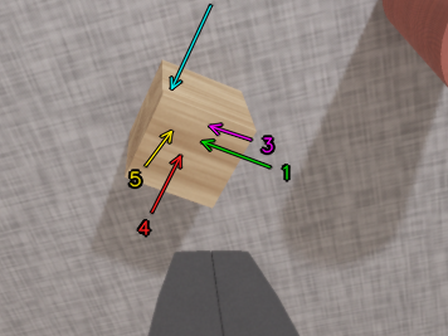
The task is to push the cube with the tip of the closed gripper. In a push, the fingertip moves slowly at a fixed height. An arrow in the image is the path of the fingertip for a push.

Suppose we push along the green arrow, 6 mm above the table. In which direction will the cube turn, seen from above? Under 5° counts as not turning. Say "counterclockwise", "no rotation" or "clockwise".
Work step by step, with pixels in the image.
The push goes from (270, 167) to (202, 141).
In the image, it goes mostly left.
The center of mass is at (186, 131). Projected to the push's height, it's at (184, 115).
The push's line passes below the center of mass.
Pushing left, below the center of mass, turns it clockwise.
Answer: clockwise
